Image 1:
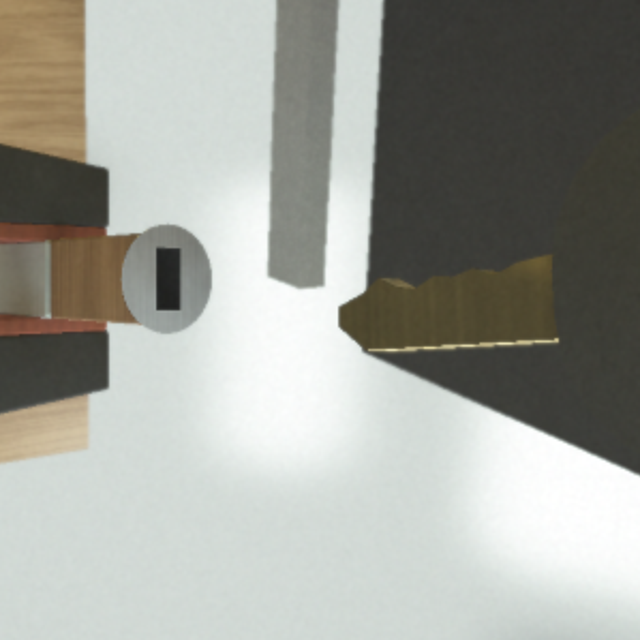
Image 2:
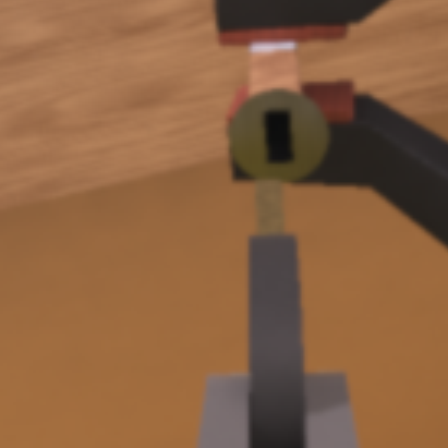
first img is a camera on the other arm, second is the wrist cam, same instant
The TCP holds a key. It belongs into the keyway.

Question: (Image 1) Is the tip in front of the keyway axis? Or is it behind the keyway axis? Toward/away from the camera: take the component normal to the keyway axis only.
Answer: behind
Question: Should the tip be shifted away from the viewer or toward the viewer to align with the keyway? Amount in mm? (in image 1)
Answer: toward, 1.1 mm
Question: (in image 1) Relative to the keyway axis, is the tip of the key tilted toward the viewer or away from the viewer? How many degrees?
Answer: away, 0.4°
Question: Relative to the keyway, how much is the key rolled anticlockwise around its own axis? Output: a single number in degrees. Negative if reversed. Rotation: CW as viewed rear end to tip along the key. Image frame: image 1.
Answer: -3.8
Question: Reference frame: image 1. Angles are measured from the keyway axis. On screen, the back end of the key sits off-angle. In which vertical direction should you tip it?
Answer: Down
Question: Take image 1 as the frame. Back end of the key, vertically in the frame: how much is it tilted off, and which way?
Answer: 6.1°, up
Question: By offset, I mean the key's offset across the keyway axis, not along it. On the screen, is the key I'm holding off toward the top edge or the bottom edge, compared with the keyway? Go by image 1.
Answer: bottom
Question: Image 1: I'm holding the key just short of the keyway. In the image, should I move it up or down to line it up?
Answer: up
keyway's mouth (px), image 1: (168, 278)
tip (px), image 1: (348, 317)
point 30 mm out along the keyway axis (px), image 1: (373, 278)
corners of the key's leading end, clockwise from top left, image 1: (337, 306), (358, 307), (358, 328), (338, 327)
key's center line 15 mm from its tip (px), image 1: (495, 302)
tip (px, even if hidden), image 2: (268, 193)
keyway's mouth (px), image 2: (278, 136)
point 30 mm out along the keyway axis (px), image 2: (282, 239)
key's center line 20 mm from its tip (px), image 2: (272, 306)
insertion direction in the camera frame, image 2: [0.01, -0.38, 0.92]
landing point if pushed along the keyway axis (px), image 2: (267, 110)
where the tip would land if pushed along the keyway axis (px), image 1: (175, 309)
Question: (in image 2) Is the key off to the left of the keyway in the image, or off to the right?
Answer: It's off to the left.
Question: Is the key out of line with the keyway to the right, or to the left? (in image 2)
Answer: left
